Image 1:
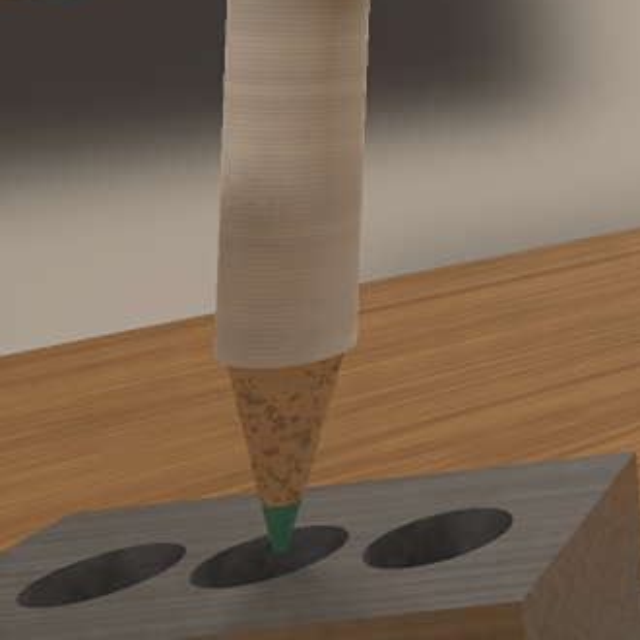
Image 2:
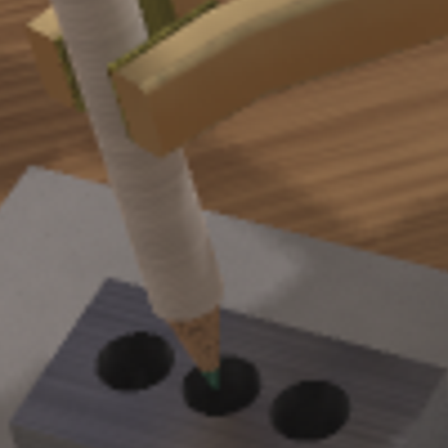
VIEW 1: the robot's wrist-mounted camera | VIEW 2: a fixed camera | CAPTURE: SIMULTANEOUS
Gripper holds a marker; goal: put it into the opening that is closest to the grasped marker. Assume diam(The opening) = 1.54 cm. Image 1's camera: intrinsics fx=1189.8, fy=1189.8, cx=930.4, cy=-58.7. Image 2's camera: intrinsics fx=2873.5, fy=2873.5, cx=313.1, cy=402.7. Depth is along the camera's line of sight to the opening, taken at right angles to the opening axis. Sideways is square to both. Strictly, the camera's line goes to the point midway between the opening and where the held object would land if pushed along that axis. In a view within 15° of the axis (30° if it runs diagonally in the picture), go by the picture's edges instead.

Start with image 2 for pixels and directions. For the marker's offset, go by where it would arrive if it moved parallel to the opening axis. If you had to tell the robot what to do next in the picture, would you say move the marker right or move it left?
I'd say move it right.
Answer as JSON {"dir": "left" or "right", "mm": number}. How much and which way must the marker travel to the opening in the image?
{"dir": "right", "mm": 0.9}
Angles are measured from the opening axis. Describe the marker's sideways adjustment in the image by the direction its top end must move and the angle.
Right, 4.6°
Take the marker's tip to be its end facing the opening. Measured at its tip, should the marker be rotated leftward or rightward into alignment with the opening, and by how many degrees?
Leftward, 4.6°
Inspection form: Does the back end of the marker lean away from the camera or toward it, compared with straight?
The back end leans 8.1° away from the camera.
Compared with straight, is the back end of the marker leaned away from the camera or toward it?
Away from the camera
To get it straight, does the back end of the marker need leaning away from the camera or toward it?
Toward the camera
